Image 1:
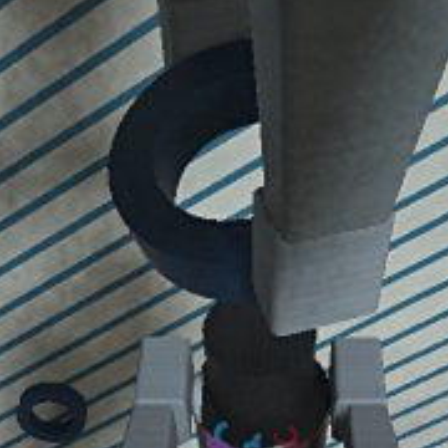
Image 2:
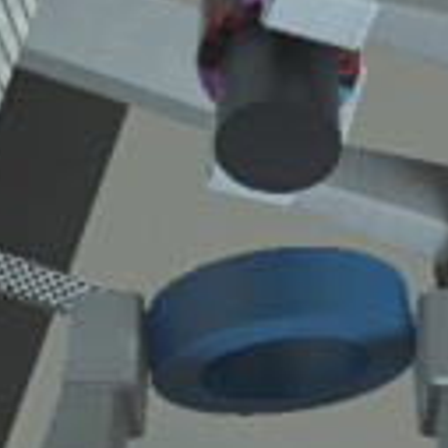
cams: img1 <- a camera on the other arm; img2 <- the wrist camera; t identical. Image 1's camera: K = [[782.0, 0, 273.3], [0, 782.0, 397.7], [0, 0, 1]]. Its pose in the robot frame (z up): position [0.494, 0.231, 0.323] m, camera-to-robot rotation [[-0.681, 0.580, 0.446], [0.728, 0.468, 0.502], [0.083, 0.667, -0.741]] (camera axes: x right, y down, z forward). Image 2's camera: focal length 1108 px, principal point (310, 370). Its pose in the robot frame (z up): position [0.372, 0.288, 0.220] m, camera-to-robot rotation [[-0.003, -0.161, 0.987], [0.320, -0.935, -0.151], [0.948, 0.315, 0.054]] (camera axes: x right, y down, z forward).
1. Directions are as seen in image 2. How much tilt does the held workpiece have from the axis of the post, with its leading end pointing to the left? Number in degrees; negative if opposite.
7

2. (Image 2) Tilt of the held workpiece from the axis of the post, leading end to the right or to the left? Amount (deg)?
7° left

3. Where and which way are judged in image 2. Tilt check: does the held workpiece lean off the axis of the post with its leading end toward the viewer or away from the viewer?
Toward

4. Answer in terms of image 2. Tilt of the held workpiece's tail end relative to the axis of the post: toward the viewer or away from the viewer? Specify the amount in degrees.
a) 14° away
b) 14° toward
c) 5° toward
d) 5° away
a
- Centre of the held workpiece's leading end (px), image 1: (256, 189)
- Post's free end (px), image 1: (259, 329)
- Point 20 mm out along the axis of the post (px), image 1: (257, 246)
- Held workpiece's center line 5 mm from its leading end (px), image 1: (248, 166)
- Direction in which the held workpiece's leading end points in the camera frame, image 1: [0.20, 0.38, 0.90]
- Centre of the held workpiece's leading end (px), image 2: (277, 306)
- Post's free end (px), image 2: (277, 149)
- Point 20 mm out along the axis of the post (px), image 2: (276, 245)
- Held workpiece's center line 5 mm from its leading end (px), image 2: (281, 338)
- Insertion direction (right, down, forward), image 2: [-0.01, -0.82, 0.57]
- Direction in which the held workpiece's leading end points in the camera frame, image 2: [-0.13, -0.93, 0.35]
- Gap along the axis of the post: 31.2 mm
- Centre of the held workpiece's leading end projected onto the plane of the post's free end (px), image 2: (278, 149)
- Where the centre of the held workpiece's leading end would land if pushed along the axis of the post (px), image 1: (259, 329)

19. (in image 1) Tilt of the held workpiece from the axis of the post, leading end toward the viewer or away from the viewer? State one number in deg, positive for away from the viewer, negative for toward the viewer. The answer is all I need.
11

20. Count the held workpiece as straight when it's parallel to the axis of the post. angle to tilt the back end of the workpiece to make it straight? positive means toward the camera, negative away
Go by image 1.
-11°

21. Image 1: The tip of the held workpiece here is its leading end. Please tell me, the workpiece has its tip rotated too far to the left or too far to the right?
Too far to the right.

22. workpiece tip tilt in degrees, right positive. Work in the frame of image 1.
12
